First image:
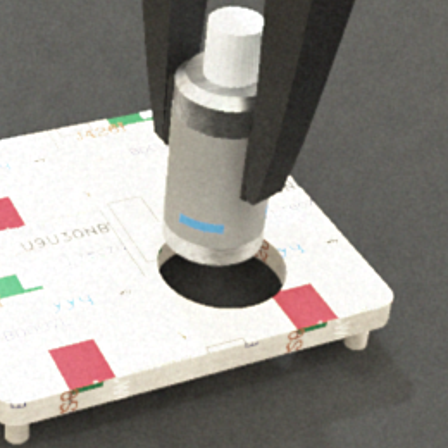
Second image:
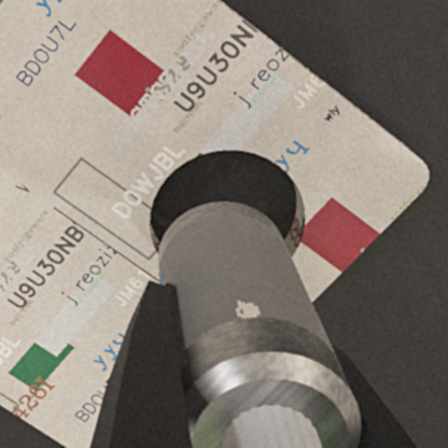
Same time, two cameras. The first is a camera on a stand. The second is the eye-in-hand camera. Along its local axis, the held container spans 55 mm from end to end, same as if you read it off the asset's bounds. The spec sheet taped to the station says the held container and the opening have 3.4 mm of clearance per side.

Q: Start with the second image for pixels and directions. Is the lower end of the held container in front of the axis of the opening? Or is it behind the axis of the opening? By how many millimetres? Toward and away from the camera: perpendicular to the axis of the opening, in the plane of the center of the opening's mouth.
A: behind, 1 mm

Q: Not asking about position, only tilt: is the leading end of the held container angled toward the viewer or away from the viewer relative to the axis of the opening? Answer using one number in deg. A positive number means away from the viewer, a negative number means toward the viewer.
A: 0
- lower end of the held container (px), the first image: (211, 239)
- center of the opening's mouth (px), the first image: (221, 265)
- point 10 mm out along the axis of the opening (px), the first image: (226, 230)
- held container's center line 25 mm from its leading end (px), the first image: (222, 146)
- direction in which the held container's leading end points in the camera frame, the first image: [-0.03, 0.82, 0.57]
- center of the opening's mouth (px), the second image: (227, 222)
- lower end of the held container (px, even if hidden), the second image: (220, 253)
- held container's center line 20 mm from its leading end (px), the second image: (238, 322)
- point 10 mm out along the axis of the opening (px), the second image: (235, 249)
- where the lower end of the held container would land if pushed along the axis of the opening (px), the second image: (214, 231)
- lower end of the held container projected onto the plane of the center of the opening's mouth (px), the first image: (208, 266)
